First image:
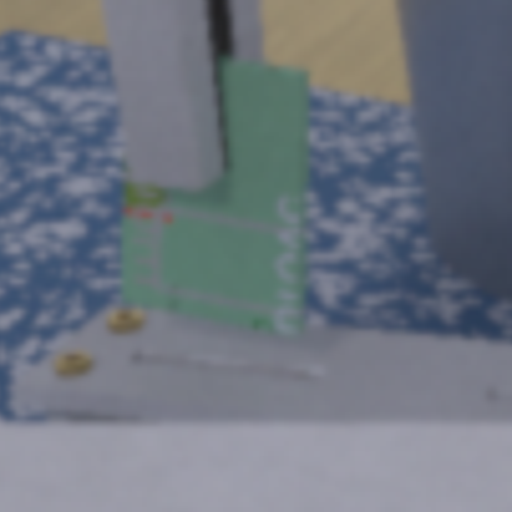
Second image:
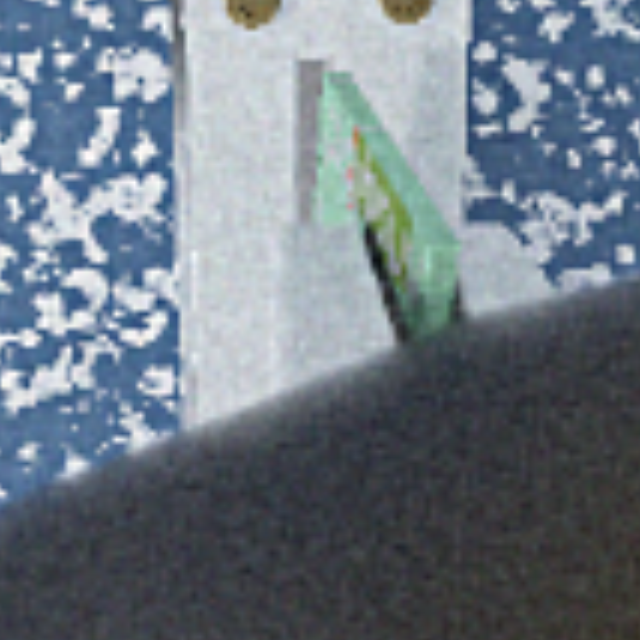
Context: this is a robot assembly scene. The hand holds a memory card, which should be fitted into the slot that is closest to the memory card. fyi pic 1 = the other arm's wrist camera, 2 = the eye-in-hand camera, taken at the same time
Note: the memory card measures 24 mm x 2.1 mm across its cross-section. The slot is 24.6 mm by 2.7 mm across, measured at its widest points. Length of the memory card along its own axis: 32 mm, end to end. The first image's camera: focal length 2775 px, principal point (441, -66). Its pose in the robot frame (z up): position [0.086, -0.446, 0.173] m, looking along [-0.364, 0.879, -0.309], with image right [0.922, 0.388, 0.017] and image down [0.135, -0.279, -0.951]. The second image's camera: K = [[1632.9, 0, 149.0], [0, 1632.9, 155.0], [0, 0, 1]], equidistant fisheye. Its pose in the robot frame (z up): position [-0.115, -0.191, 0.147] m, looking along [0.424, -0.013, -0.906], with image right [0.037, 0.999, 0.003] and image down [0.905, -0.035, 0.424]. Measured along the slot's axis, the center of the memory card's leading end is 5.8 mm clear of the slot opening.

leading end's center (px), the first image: (212, 317)
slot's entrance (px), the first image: (225, 365)
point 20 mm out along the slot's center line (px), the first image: (207, 209)
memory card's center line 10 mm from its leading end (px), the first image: (213, 237)
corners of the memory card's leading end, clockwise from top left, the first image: (122, 302), (131, 298), (304, 332), (295, 338)
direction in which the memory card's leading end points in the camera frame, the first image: [-0.03, 0.98, 0.20]
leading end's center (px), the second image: (325, 206)
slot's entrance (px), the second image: (314, 197)
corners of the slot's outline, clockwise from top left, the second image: (297, 61), (329, 60), (328, 325), (299, 326)
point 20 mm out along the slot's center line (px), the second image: (338, 289)
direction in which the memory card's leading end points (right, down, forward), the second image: [-0.11, -0.39, 0.91]
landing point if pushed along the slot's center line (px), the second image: (319, 182)
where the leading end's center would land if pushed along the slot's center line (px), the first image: (217, 362)
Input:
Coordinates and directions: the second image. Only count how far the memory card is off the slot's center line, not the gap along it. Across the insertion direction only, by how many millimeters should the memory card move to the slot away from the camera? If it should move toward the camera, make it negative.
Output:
+1.2 mm
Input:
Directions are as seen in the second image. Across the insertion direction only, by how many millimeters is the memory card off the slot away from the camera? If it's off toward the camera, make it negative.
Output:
-1.2 mm
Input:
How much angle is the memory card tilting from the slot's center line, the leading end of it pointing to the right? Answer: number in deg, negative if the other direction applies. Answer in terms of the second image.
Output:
-5
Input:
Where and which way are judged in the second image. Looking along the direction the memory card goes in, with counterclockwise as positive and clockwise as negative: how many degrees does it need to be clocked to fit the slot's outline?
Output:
3°
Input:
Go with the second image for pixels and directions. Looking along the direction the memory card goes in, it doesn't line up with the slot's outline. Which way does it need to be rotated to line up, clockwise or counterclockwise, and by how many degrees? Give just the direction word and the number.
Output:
counterclockwise 3
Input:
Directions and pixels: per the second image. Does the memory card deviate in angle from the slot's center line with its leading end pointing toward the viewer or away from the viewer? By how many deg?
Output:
6 degrees toward
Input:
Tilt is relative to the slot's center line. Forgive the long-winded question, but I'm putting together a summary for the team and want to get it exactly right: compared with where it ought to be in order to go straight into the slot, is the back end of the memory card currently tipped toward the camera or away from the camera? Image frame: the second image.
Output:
Away
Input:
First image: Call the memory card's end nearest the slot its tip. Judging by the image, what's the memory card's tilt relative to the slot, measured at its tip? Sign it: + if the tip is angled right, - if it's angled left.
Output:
-7°
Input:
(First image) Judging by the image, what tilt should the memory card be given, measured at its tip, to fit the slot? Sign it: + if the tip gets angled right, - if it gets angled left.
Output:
7°
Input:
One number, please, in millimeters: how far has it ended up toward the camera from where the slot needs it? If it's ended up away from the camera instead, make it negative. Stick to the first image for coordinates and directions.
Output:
-1.1 mm
